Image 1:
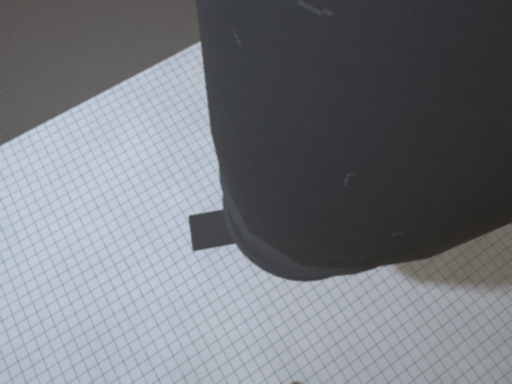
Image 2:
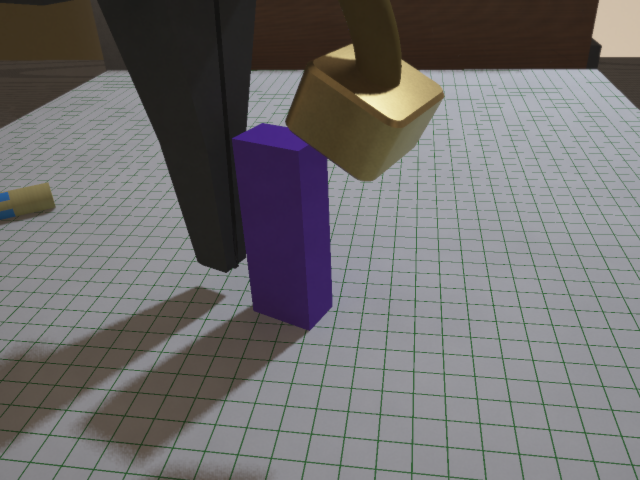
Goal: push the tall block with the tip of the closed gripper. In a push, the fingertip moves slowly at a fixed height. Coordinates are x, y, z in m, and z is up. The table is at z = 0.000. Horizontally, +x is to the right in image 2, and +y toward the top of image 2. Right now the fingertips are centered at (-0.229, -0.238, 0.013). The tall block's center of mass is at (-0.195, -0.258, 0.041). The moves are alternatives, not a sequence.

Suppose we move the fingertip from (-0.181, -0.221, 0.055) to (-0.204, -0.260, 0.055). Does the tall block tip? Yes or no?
Yes

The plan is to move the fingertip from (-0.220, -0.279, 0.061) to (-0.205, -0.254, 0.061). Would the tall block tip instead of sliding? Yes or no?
Yes

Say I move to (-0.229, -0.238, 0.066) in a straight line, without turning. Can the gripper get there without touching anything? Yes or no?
Yes

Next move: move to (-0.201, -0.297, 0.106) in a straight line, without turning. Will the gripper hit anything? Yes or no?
Yes

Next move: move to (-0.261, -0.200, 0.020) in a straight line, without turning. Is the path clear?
Yes

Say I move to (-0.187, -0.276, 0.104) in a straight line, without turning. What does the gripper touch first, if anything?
The tall block

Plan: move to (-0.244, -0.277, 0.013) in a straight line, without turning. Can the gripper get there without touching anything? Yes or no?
Yes
